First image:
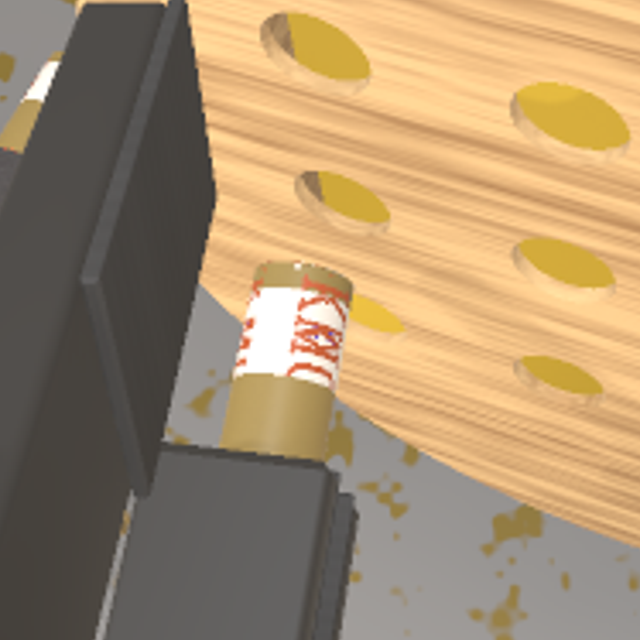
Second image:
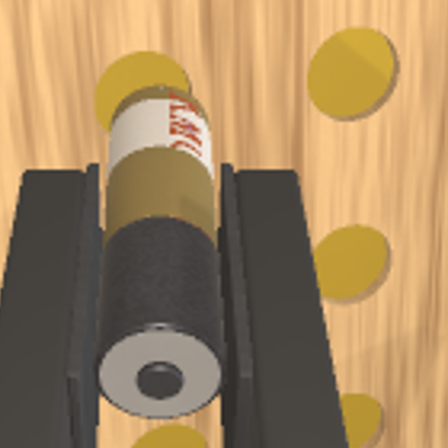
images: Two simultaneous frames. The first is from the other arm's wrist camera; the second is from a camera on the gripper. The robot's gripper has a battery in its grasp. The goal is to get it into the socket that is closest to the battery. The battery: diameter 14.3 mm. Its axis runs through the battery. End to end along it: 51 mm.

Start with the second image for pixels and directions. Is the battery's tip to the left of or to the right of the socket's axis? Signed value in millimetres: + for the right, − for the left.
0

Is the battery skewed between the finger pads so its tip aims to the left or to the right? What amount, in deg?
0 degrees

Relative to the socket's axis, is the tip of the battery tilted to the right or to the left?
Right

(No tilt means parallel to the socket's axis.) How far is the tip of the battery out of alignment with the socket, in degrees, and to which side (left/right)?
11 degrees, right

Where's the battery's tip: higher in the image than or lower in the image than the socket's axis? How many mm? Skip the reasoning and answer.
0 mm

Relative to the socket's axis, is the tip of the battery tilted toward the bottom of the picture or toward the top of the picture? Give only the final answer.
Up
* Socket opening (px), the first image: [342, 204]
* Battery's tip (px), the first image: [304, 276]
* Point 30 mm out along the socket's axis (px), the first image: [253, 377]
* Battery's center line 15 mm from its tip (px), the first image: [285, 379]
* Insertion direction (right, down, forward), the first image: [0.34, -0.73, 0.59]
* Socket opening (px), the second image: [143, 100]
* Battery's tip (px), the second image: [159, 127]
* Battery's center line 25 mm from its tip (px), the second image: [159, 232]
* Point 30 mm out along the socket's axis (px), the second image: [187, 167]
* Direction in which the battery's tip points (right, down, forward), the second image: [0.00, -0.61, 0.80]
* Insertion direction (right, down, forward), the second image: [-0.20, -0.40, 0.89]
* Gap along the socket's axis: 13 mm
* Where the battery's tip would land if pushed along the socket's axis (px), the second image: [142, 100]
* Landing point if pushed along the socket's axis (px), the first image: [342, 204]
